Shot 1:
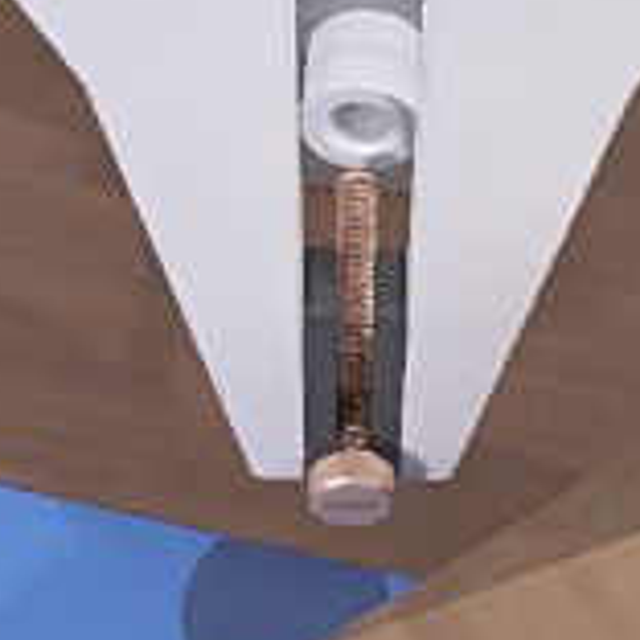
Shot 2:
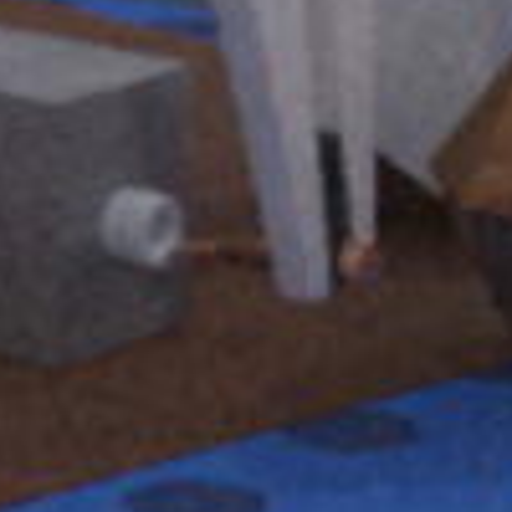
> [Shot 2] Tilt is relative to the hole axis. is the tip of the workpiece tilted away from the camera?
no
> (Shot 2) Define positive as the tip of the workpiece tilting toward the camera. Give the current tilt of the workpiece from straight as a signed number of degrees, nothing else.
2
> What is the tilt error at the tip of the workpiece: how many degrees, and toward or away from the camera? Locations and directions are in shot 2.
2° toward the camera
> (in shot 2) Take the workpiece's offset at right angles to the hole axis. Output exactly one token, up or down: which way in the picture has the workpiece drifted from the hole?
down
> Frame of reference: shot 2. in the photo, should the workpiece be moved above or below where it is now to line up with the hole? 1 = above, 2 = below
1
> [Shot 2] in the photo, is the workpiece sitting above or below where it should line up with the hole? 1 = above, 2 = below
2
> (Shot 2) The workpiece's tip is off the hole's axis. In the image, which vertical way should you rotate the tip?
Up
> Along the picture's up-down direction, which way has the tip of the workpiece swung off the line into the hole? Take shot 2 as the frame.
Downward
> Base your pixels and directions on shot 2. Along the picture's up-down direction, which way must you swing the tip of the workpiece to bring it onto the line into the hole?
Upward
